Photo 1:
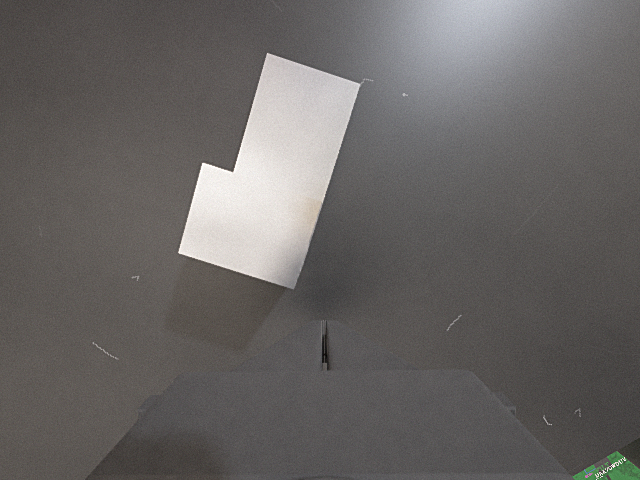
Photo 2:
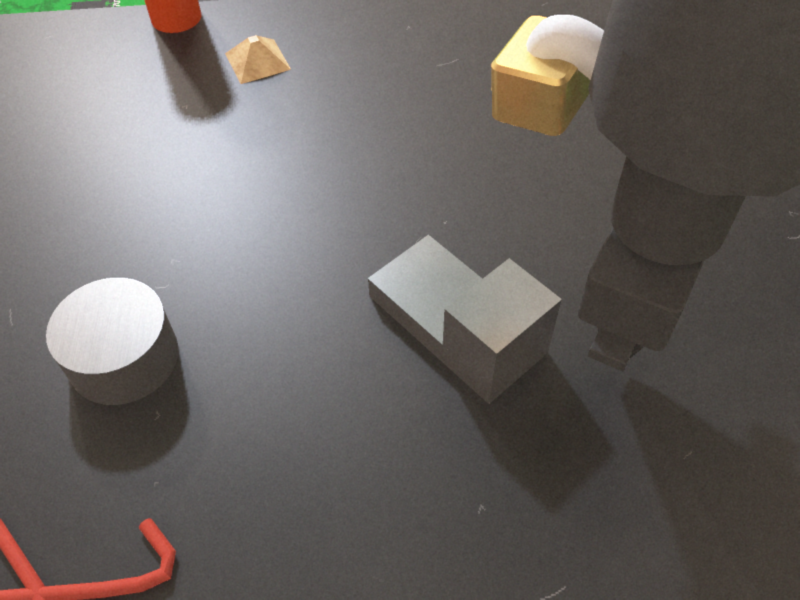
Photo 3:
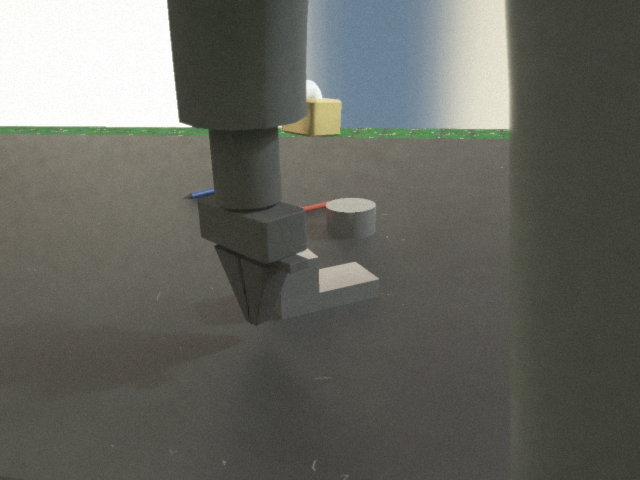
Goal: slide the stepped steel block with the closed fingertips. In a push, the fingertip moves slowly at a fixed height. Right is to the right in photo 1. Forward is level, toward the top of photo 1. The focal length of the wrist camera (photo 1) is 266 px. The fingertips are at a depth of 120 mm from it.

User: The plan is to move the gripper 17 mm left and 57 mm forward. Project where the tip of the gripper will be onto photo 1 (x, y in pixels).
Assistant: (285, 205)

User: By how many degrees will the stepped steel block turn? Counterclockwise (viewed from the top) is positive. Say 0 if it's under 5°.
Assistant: 0

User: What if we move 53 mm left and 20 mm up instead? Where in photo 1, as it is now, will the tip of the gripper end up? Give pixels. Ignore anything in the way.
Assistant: (184, 355)

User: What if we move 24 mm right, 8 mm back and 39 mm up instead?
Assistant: (404, 412)
